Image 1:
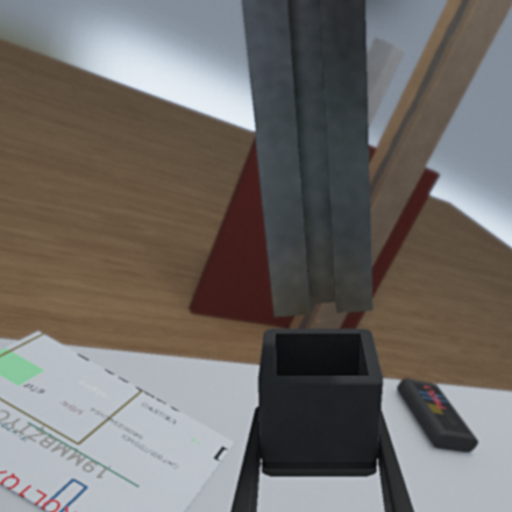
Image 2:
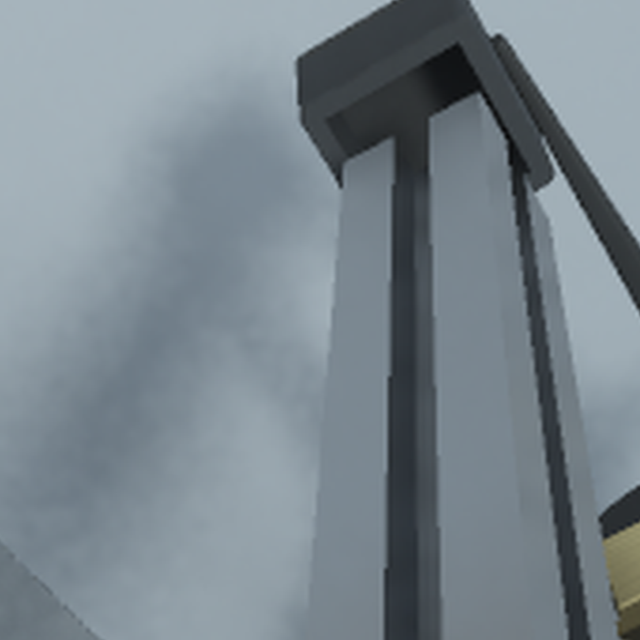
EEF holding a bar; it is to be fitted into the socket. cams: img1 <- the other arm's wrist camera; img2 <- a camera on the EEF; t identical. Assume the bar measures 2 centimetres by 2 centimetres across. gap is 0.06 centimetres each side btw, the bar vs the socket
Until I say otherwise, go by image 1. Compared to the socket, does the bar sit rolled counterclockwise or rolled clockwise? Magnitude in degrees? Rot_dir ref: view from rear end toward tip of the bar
clockwise, 1 degree
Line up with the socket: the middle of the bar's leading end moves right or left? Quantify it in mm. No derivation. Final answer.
left, 0.5 mm
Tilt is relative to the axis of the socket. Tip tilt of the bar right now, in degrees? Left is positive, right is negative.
-4°
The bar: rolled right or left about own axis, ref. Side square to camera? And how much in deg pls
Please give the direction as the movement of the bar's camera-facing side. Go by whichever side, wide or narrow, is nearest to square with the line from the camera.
0 degrees
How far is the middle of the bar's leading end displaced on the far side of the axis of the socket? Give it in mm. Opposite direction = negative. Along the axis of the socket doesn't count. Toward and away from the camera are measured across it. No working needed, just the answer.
-1.7
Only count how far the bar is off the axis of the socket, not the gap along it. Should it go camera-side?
No.
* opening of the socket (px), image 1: (319, 353)
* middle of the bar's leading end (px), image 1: (322, 295)
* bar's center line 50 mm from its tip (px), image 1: (306, 36)
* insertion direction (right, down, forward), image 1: [0.00, 0.89, 0.46]
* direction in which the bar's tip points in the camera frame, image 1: [0.07, 0.89, 0.45]
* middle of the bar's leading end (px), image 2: (447, 191)
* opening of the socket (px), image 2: (429, 146)
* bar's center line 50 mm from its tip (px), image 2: (455, 359)
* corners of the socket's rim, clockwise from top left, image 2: (324, 119), (458, 41), (531, 172), (401, 245)
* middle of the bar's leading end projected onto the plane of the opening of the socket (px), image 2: (438, 154)
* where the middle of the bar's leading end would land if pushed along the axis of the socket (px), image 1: (321, 356)
